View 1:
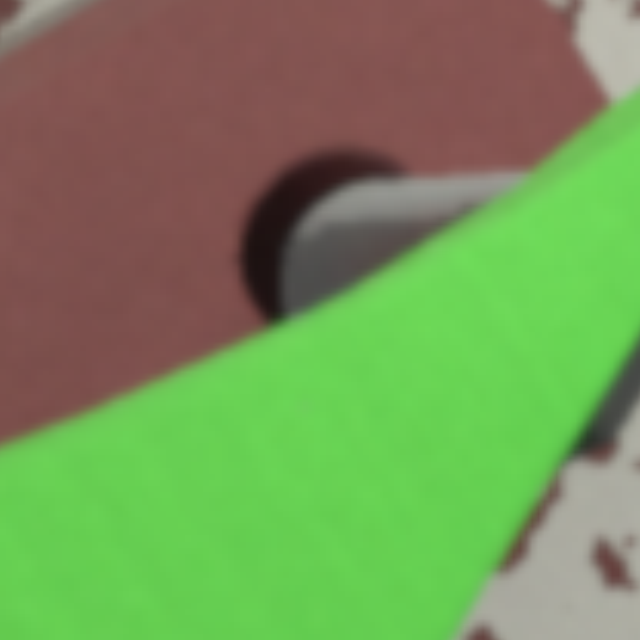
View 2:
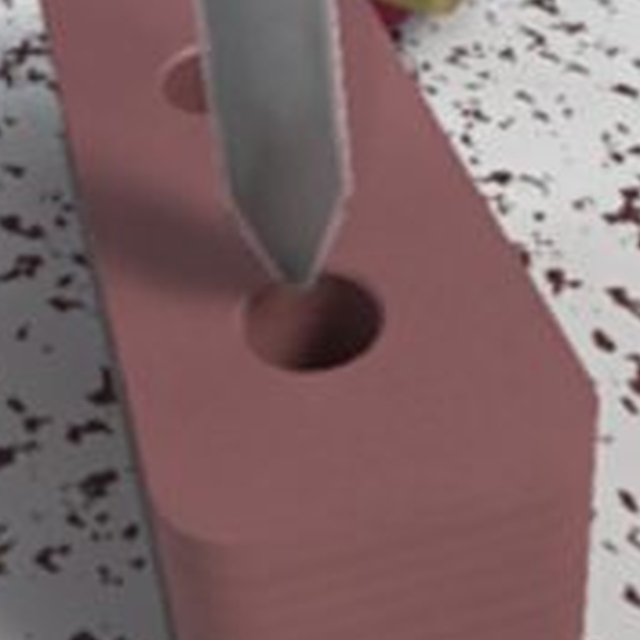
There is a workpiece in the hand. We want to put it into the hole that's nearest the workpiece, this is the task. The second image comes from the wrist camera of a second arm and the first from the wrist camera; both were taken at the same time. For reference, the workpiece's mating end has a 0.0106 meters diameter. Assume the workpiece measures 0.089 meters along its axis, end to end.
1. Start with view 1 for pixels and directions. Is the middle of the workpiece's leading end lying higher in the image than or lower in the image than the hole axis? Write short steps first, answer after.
Tip at (324, 269), hole at (336, 246)
Gap along the axis ≈ 2.1 mm
Pushed straight in, it lands at (312, 270)
Its miss has a component of 21.8 px toward the bottom of the picture
Scale that way ≈ 15.84 px/mm
Offset = 21.8 / 15.84 = 1.4 mm
Answer: lower
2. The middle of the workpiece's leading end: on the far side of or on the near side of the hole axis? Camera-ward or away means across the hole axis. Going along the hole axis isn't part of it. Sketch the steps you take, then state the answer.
View 1: tip at (324, 269), hole at (336, 246)
View 2: tip at (297, 282), hole at (309, 315)
Let g be the gap along the axis, d the offset away from view 1's camera, and s the offset downward in view 1
s ≈ 1.4 mm
In view 1 it looks -0.7 mm out along the axis: 0.33 g + 0.94 d - 0.01 s = -0.7
In view 2 it looks 2.8 mm out along the axis: 0.7 g - 0.67 d + 0.25 s = 2.8
Solving: g = 2.1 mm, d = -1.5 mm
Answer: near side
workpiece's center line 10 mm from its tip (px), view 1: (375, 270)
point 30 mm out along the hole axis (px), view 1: (527, 225)
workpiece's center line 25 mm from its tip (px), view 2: (268, 35)
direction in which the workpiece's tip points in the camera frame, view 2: [0.12, 0.85, 0.51]
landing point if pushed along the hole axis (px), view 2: (299, 300)
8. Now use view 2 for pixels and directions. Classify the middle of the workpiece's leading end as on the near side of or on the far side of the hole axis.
far side
